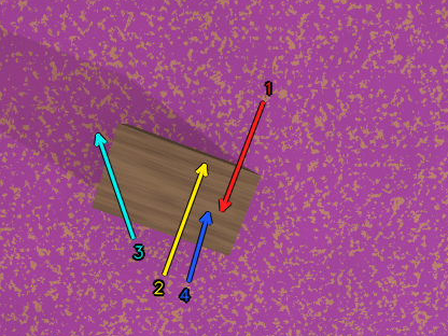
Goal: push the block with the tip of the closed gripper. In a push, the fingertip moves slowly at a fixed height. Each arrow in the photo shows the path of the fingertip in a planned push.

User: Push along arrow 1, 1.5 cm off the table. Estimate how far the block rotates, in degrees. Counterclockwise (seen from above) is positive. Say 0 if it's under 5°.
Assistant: -41
